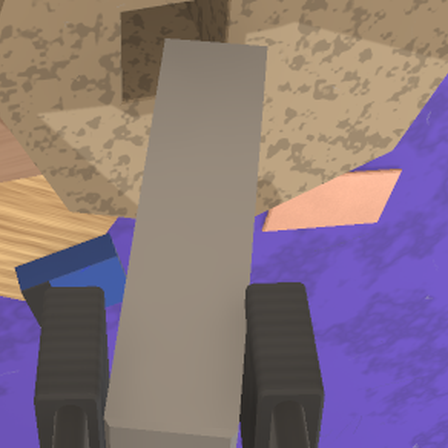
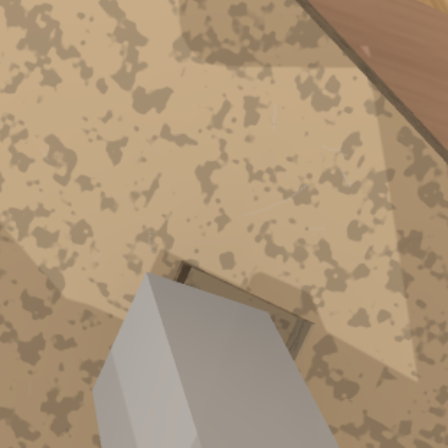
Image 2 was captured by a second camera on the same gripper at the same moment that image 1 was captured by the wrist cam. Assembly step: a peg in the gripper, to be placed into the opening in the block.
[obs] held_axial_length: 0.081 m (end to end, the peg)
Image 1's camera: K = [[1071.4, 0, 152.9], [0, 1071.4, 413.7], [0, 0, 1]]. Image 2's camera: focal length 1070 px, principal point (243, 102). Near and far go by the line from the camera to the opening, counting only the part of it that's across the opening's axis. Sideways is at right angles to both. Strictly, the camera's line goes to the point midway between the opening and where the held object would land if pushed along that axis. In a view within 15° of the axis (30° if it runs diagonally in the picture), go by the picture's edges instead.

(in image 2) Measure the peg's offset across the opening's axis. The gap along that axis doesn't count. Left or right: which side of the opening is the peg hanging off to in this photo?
left
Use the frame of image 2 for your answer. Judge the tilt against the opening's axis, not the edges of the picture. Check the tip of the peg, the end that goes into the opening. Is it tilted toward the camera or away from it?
Toward the camera
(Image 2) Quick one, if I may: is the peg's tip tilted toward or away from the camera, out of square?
Toward
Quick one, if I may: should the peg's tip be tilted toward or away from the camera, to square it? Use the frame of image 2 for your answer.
Away
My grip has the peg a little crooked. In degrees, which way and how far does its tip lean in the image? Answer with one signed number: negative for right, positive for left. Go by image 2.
21°
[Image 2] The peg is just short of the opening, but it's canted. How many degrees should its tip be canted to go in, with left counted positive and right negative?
-21°
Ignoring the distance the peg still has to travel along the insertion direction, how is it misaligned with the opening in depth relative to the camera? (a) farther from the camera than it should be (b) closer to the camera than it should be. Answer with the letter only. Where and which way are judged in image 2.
b
